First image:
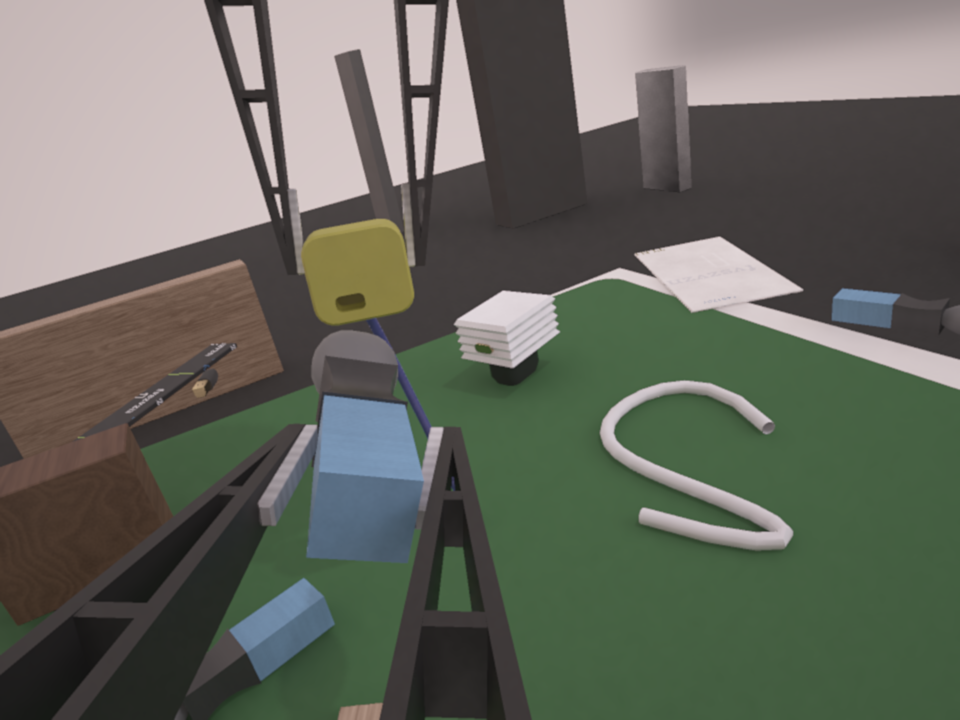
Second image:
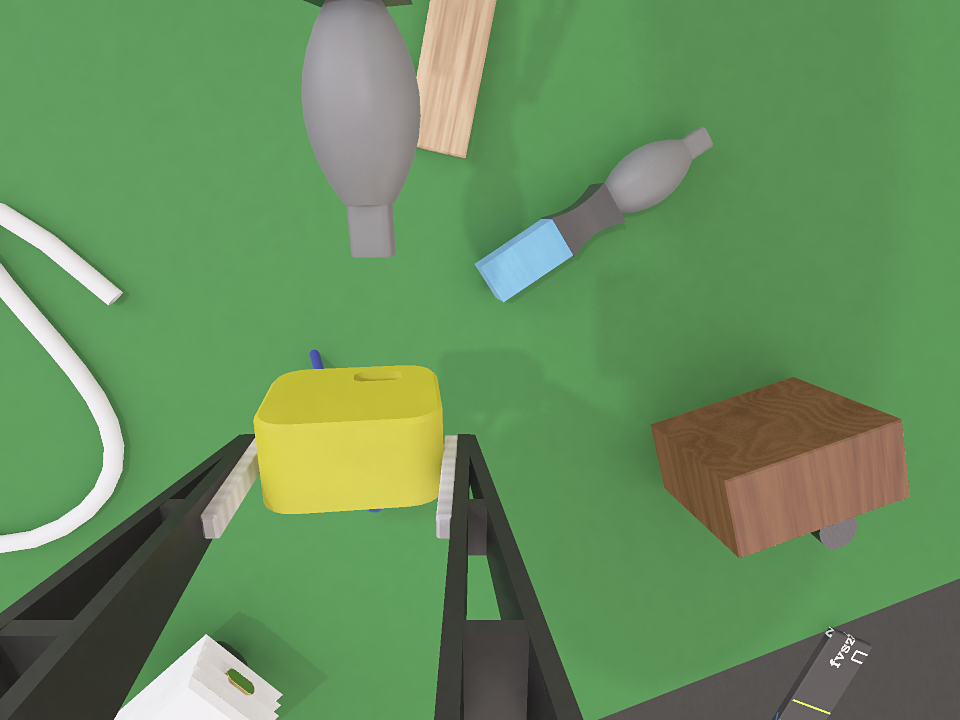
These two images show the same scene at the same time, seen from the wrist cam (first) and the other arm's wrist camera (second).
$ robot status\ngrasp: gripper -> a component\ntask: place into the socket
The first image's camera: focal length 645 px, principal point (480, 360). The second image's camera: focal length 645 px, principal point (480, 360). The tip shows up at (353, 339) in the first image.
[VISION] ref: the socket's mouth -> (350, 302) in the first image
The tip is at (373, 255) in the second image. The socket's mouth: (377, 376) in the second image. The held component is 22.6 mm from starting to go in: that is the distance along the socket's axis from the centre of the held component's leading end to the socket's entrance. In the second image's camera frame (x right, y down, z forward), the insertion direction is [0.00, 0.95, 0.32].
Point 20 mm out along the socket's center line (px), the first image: (349, 318)
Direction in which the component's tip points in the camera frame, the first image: [-0.20, -0.30, 0.93]
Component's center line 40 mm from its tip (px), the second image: (355, 24)
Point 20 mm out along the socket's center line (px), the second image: (371, 274)
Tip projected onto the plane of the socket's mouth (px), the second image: (380, 366)
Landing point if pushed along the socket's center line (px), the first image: (353, 319)
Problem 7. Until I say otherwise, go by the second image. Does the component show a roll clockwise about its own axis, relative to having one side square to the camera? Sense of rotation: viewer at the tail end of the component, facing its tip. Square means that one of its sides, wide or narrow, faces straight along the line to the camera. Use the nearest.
Yes
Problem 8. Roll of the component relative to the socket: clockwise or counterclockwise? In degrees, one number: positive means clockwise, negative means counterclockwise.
21
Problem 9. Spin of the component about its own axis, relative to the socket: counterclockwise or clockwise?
Clockwise
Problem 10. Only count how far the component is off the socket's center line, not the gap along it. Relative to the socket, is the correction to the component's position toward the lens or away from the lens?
Toward the lens
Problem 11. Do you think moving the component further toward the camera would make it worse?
No
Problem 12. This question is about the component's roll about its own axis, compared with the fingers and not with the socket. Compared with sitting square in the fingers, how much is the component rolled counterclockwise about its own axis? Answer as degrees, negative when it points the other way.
-11
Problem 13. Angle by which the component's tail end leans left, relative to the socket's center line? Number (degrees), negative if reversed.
1
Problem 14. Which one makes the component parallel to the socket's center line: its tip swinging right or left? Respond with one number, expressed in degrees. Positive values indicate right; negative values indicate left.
-1
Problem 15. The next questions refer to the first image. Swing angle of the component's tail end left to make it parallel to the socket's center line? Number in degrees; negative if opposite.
1
